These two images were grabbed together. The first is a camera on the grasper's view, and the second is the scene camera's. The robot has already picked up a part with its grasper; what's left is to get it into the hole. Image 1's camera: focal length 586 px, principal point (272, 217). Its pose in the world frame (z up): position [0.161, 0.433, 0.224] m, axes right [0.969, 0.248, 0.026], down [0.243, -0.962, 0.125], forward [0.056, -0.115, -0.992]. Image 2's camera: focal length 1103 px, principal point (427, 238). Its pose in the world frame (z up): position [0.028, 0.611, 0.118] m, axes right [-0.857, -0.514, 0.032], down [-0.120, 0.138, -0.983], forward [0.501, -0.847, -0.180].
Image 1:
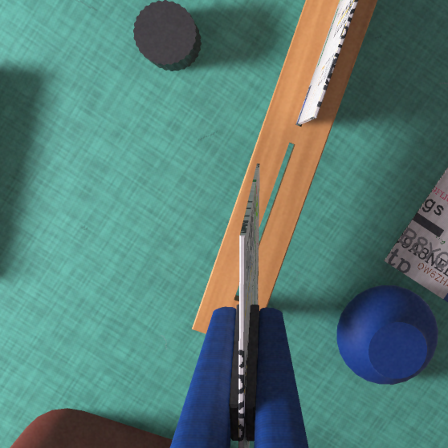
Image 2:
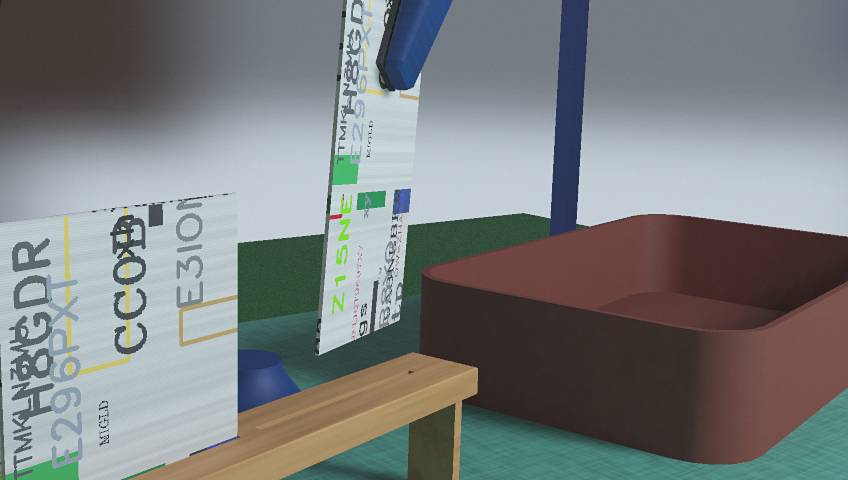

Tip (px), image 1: (257, 251)
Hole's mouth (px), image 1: (264, 223)
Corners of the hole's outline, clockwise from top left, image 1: (289, 143), (294, 145), (239, 300), (234, 298)
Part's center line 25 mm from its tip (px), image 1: (254, 277)
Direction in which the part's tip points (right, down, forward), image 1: [0.00, -0.22, 0.98]
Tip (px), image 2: (361, 336)
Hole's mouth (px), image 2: (341, 397)
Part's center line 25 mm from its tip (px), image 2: (370, 231)
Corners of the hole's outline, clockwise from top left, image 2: (255, 427), (407, 370), (413, 372), (262, 429)
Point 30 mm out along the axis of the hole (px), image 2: (343, 272)
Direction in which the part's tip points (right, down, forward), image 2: [-0.09, 0.99, 0.10]
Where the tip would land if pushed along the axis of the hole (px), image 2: (360, 390)
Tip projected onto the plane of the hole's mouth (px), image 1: (257, 243)
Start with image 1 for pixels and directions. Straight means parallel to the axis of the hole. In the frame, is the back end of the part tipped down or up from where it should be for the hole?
down
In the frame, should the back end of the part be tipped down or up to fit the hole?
up
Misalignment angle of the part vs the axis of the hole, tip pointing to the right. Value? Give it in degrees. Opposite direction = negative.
2
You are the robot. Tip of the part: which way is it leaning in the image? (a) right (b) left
a
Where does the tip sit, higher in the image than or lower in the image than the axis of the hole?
Lower
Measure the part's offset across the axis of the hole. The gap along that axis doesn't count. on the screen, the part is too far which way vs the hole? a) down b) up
a
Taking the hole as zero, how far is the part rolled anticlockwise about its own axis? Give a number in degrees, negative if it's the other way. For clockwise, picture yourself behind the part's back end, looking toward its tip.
18
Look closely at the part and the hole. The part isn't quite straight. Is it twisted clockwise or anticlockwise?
anticlockwise
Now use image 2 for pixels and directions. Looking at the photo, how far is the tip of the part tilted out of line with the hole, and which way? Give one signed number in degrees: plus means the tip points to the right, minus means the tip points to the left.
-3°
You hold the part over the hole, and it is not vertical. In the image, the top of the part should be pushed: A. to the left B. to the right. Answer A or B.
A
